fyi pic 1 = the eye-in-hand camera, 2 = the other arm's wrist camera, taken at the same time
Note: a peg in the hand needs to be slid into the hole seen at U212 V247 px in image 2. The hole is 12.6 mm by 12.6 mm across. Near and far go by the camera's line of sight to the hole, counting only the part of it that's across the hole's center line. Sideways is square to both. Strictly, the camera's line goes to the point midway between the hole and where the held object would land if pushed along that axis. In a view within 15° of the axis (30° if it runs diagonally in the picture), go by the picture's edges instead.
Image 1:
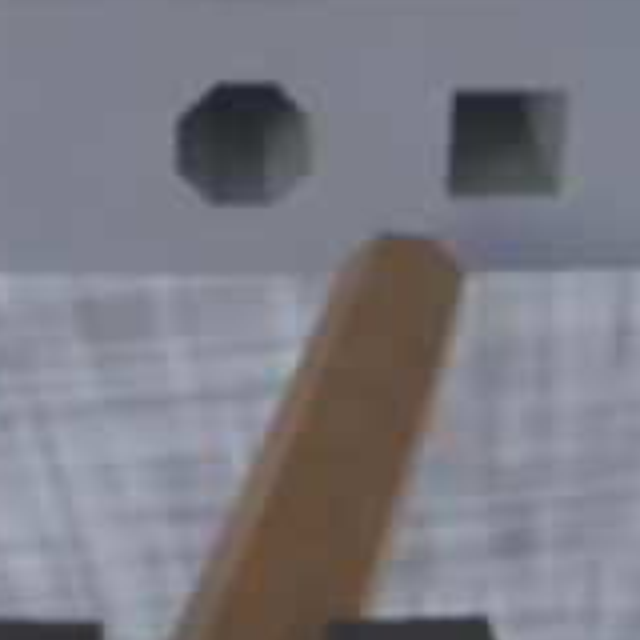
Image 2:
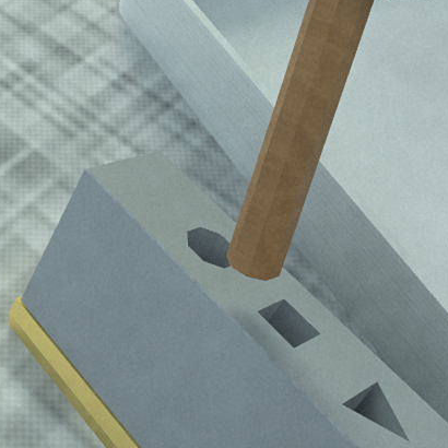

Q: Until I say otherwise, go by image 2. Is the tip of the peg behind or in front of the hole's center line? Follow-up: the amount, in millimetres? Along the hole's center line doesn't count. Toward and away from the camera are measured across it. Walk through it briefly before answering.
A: Image 2: tip at [251, 267], hole at [212, 247]
Image 1: tip at [404, 287], hole at [244, 145]
Let g be the gap along the axis, d the offset away from image 2's camera, and s the offset to the right in image 2
s ≈ 9.7 mm
In image 2 it looks 0.8 mm out along the axis: 0.83 g + 0.56 d - 0.01 s = 0.8
In image 1 it looks 14.4 mm out along the axis: 0.41 g - 0.88 d - 0.22 s = 14.4
Solving: g = 10.5 mm, d = -13.9 mm
Final answer: 13.9 mm in front
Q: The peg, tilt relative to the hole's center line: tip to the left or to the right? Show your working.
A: Tip at [251, 267]
50 mm back along its center line: [323, 53]
If it were straight, that would be at [369, 86]
The difference has a component of 56.5 px to the left
At about 5.29 px/mm, that's 56.5 / 5.29 = 10.7 mm
Its back end leans asin(10.7 / 50) = 12° that way, so its tip points to the right
Final answer: right
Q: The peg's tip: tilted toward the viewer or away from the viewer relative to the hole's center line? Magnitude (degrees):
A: 9° toward
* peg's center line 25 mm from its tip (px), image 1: [358, 409]
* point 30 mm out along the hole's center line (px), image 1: [262, 299]
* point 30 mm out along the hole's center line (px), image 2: [270, 151]
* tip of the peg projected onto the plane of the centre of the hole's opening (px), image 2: [230, 300]
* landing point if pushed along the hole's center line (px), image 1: [391, 235]
